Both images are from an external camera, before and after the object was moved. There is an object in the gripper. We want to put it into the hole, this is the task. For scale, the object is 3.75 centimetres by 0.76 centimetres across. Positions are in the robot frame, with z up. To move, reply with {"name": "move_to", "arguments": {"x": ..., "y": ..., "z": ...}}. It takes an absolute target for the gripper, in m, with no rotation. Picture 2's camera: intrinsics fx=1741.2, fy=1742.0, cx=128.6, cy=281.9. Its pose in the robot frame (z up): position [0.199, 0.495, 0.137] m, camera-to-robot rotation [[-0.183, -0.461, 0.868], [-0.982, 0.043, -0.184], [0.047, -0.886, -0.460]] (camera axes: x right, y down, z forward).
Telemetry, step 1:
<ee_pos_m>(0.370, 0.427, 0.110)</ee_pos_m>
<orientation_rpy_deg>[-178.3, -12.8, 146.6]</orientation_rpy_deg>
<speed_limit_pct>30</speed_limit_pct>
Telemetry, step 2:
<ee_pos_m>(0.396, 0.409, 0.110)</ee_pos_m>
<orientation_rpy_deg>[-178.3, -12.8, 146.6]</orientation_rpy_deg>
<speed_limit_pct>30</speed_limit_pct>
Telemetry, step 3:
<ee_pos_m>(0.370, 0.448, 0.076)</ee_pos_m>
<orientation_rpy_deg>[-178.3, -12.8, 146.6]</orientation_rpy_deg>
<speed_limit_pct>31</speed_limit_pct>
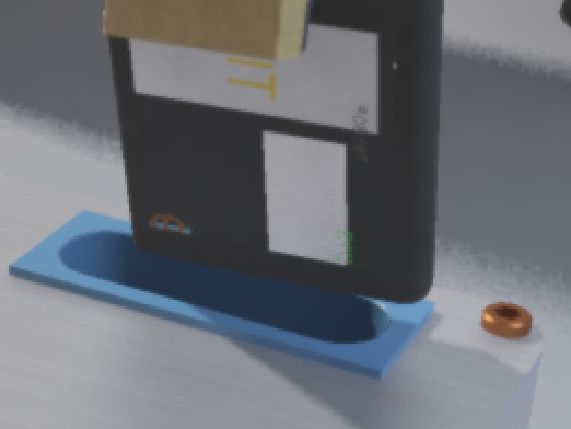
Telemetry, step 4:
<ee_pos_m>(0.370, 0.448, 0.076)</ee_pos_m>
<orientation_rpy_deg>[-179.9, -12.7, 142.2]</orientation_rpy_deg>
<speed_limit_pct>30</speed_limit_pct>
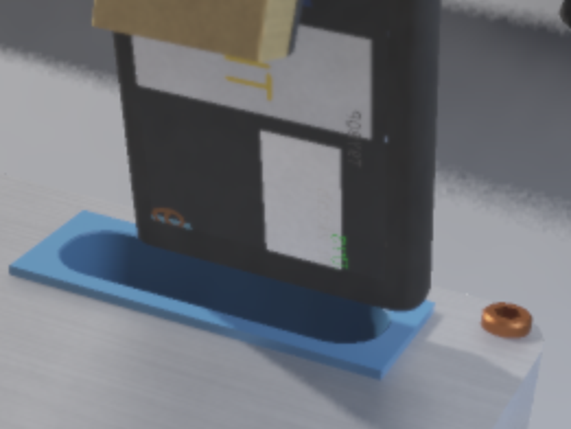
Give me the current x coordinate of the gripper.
0.370 m
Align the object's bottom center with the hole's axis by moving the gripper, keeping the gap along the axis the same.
{"name": "move_to", "arguments": {"x": 0.374, "y": 0.454, "z": 0.076}}
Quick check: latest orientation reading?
[-179.9, -12.7, 142.2]
